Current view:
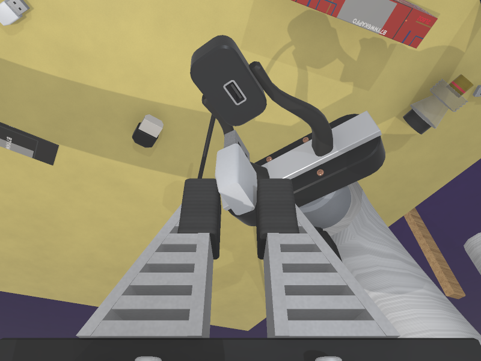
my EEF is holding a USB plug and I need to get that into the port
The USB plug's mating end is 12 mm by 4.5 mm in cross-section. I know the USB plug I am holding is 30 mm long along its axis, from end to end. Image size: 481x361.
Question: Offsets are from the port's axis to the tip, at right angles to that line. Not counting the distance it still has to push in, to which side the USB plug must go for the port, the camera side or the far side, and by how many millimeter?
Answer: To the far side, 10.5 mm.
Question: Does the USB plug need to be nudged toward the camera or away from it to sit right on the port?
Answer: Away from it
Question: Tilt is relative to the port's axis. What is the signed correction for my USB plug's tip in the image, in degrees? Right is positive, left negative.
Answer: -4.2°
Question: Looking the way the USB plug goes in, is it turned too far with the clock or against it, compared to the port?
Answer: With it
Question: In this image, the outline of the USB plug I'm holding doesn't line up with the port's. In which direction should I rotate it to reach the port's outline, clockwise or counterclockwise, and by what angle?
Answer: Counterclockwise, 5.1°.
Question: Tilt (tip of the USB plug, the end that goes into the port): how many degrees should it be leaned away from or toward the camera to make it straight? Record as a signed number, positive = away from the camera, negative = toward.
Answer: -4.4°
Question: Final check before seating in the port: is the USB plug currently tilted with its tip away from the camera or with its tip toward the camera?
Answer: It is tilted with its tip 4.4° away from the camera.
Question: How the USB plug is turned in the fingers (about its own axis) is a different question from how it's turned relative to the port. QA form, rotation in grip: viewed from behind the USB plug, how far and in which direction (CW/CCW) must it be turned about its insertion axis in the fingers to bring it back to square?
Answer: 27.4° CW
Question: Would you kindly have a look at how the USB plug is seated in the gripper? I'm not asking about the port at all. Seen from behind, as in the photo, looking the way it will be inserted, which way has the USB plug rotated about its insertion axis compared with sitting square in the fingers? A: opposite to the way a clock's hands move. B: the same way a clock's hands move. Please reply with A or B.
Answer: A
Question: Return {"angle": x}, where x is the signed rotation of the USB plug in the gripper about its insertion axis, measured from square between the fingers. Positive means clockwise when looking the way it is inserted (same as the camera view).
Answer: {"angle": -27.4}
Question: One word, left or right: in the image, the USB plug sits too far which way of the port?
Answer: left
